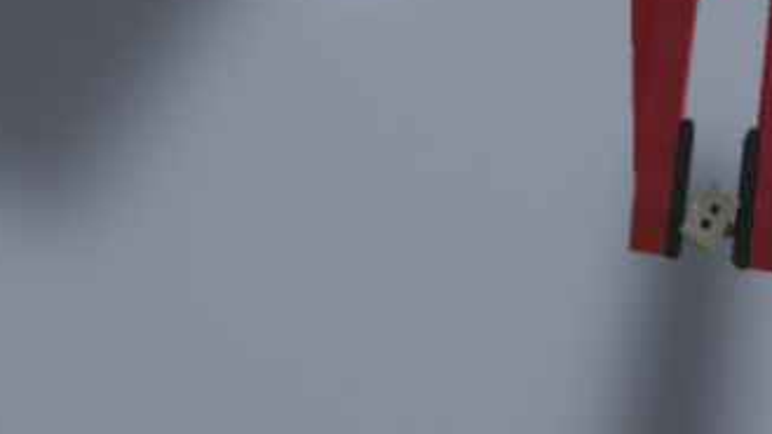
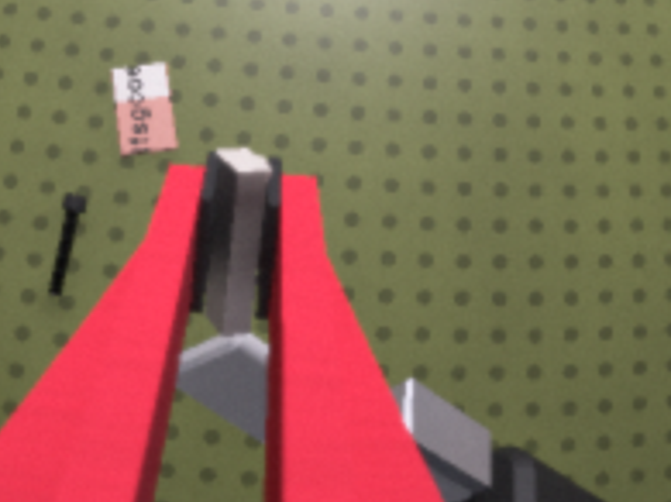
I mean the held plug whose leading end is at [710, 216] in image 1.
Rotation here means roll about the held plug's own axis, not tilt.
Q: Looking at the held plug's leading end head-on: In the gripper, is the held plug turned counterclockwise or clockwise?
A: Clockwise
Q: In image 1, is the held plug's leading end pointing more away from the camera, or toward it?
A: Toward
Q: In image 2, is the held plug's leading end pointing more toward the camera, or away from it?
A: Away
